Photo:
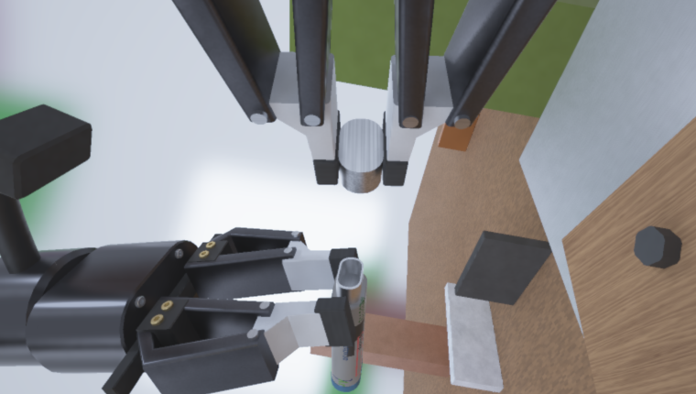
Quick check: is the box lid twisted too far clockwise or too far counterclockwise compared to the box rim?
counterclockwise
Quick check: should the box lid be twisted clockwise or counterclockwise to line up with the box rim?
clockwise
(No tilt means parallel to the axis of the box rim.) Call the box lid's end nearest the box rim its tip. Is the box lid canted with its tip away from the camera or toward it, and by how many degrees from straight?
Tip away from the camera, 26°
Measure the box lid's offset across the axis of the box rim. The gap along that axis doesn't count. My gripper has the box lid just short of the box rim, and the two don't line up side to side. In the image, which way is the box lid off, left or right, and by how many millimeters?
Right, 2.9 mm
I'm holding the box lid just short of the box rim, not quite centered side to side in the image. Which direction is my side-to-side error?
Rightward.
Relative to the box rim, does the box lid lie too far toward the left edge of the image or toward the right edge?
It lies too far toward the right edge.
